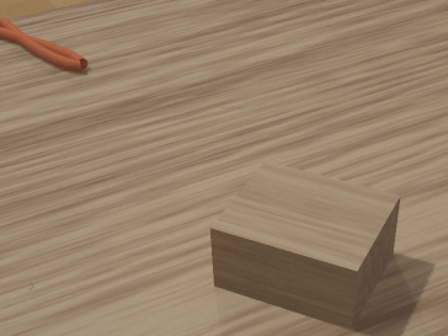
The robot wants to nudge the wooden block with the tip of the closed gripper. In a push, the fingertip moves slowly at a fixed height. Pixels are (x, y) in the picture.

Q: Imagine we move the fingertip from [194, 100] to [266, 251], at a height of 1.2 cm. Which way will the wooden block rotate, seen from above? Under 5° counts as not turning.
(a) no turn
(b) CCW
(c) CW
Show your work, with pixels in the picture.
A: In the picture, it goes mostly down.
The center of mass is at [306, 241]. Projected to the push's height, it's at [306, 228].
The push's line passes left of the center of mass.
Pushing down, left of the center of mass, turns it counterclockwise.
Answer: b
